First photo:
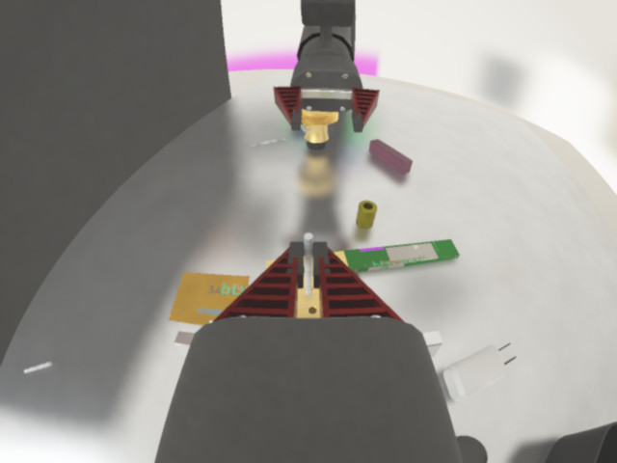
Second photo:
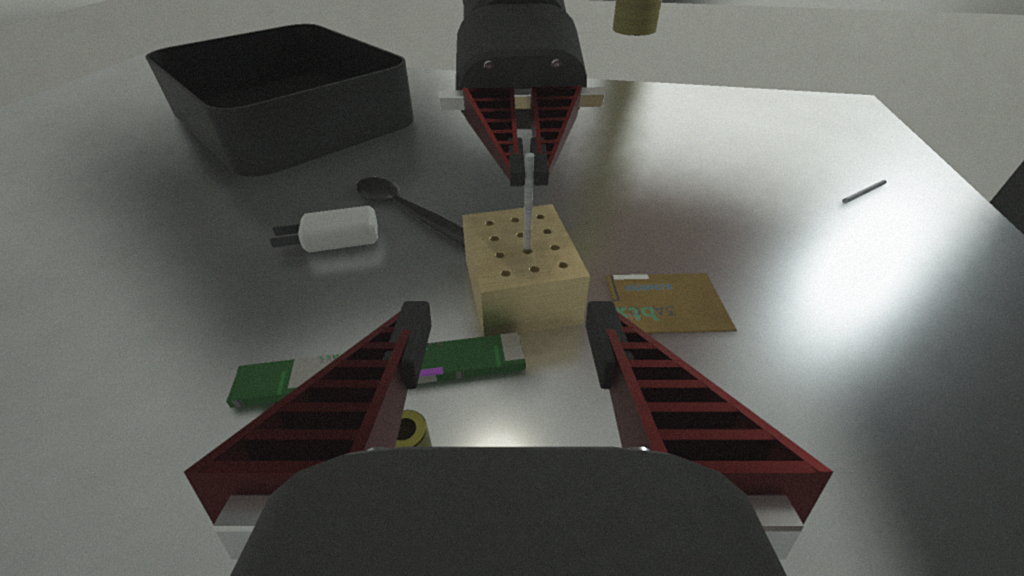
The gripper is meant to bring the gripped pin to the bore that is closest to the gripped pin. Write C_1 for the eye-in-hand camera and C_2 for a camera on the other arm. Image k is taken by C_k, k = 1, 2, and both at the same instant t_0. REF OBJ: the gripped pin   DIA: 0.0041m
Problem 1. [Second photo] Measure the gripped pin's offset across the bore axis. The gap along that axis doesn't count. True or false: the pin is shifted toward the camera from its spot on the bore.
False
